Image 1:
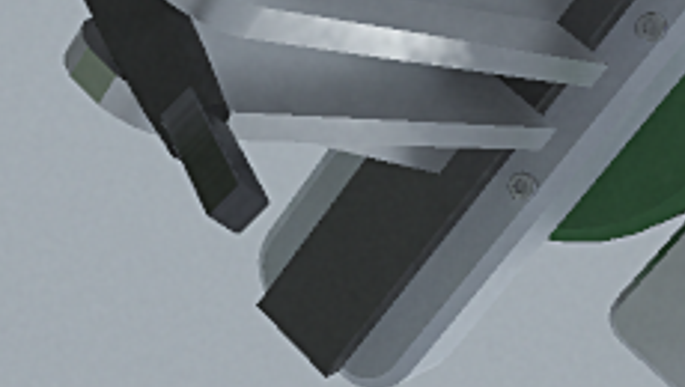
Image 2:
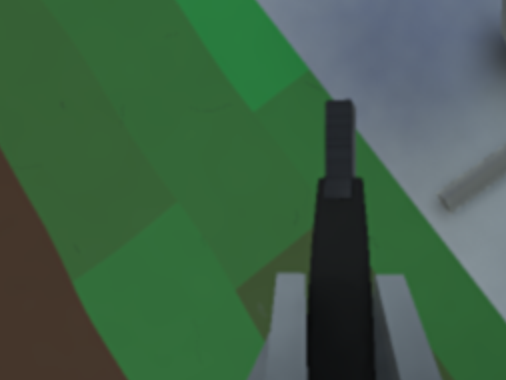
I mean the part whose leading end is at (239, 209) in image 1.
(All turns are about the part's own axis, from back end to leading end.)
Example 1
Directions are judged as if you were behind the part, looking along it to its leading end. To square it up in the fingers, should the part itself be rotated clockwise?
yes
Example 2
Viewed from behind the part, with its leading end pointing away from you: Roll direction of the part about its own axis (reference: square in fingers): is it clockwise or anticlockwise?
anticlockwise
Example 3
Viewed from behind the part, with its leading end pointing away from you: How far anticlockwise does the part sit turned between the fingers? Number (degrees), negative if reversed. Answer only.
13
